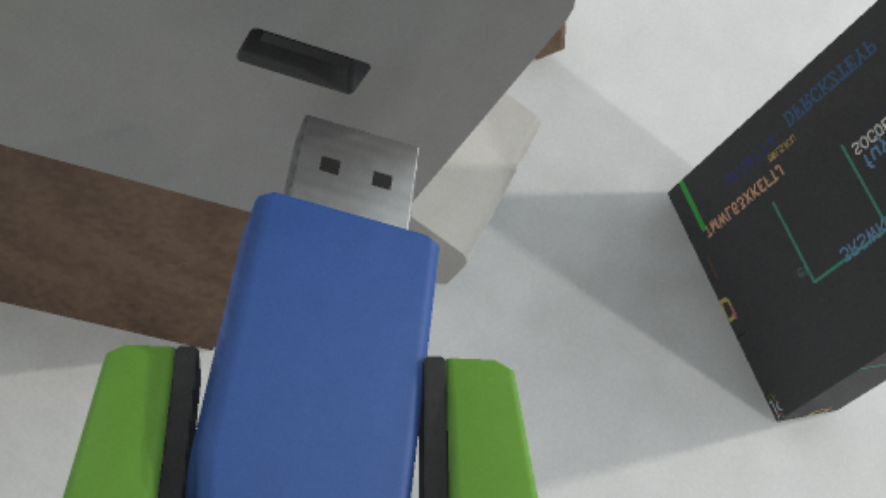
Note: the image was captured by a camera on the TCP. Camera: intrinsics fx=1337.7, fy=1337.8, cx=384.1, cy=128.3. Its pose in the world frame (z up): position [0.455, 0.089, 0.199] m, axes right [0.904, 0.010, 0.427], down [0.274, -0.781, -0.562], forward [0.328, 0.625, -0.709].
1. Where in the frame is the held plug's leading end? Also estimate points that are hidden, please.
(357, 142)

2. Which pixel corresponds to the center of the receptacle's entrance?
(303, 62)

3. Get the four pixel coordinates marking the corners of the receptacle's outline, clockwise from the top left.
(252, 26), (373, 64), (351, 95), (233, 59)

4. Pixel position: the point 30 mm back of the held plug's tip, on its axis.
(311, 404)

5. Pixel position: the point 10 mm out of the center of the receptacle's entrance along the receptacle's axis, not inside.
(298, 141)

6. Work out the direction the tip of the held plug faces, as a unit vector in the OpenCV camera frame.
[0.12, -0.74, 0.66]

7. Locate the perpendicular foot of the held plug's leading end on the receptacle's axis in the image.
(301, 98)

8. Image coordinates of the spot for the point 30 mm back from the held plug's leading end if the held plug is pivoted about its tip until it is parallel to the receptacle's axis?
(349, 415)

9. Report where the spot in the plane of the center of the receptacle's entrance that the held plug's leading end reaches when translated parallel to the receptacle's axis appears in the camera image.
(358, 107)

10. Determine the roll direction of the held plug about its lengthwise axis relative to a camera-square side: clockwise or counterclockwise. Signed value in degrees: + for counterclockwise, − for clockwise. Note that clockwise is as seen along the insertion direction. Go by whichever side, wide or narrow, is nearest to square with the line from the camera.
-10

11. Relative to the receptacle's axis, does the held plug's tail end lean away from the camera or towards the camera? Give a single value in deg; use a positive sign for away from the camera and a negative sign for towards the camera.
-3

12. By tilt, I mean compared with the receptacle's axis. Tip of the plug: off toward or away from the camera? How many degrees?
Away, 3°

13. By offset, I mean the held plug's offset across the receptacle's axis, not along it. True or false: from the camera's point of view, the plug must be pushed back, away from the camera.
False

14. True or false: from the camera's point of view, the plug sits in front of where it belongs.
False

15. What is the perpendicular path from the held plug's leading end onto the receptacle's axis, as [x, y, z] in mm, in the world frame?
[-7.8, 0.0, 4.0]

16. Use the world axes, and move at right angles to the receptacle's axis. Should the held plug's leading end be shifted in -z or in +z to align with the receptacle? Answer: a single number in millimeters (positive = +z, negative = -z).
+4

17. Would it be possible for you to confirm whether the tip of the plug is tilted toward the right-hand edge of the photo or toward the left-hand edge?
It is tilted toward the right-hand edge.

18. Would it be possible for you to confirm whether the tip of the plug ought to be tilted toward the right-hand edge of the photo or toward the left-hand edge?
It ought to be tilted toward the left-hand edge.

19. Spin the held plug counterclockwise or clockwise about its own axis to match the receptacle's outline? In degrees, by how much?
Clockwise, 8 deg

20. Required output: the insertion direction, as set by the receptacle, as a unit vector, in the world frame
[0.00, 1.00, 0.00]

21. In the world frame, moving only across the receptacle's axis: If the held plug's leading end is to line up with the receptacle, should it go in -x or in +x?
-x

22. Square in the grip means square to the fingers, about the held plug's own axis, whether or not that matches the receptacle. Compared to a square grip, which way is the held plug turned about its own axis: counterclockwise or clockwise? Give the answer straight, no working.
Clockwise

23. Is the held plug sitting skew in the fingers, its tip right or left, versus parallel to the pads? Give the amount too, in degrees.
Right, 6 deg
